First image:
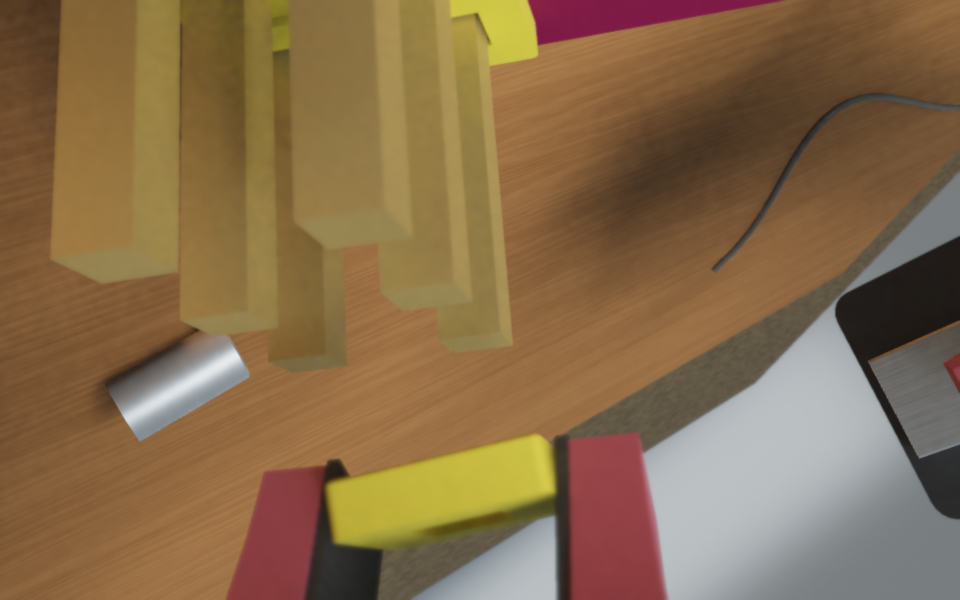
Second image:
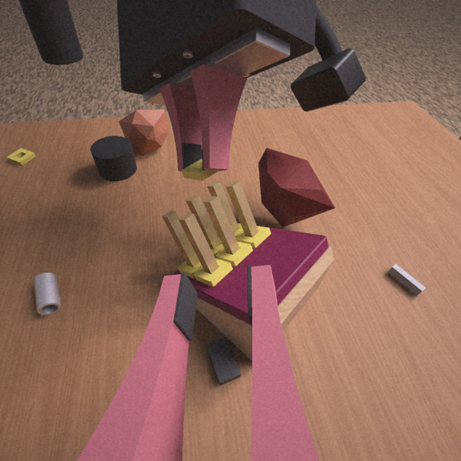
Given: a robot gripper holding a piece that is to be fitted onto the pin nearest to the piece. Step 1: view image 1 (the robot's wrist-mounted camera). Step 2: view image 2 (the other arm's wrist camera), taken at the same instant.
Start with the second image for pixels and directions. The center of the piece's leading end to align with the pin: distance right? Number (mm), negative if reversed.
-3.0
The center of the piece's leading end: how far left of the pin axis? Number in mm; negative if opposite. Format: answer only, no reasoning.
-3.0
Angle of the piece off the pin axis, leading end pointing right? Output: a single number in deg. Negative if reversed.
-5
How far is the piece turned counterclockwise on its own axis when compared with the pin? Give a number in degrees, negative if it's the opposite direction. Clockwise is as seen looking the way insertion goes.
0
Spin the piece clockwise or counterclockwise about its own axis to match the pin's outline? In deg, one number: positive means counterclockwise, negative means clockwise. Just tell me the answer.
0
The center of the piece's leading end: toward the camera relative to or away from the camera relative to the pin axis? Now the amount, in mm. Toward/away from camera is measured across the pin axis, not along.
toward, 0.8 mm
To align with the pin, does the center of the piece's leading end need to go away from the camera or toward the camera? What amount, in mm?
away, 0.8 mm
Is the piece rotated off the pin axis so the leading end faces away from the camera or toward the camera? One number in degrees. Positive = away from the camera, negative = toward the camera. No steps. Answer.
6
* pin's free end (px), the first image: (427, 297)
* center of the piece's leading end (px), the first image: (456, 470)
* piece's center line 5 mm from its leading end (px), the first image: (466, 523)
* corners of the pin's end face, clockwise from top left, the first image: (380, 292), (454, 282), (472, 301), (403, 310)
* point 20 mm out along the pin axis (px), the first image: (439, 496)
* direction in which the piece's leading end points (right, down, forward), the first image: [-0.19, -0.93, 0.31]
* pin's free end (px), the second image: (210, 199)
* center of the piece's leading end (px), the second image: (204, 172)
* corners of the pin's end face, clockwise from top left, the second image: (203, 201), (211, 196), (218, 196), (210, 202)
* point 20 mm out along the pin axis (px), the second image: (198, 171)
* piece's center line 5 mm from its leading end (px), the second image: (201, 165)
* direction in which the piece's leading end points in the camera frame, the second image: [0.26, 0.82, 0.51]
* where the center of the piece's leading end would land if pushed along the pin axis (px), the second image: (214, 197)
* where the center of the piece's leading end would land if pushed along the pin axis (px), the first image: (443, 288)
